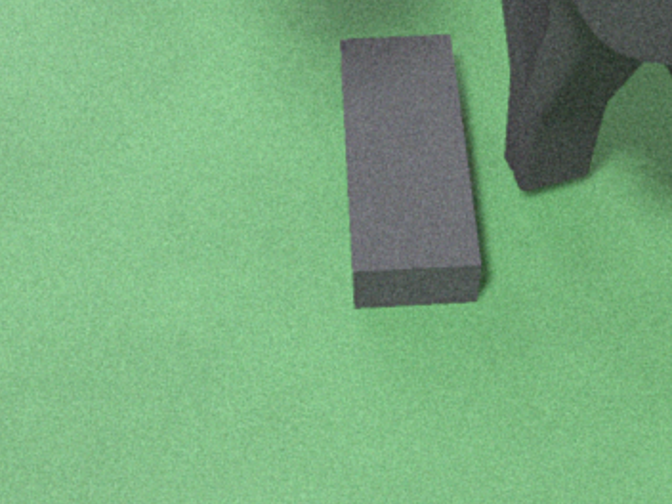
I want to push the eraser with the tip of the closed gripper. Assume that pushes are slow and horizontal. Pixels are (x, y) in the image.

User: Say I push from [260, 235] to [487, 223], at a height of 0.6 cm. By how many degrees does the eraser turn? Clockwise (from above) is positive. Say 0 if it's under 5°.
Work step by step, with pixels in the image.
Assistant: In the image, it goes mostly right.
The center of mass is at [404, 163].
The push's line passes below the center of mass.
Pushing right, below the center of mass, turns it counterclockwise.
Answer: -53
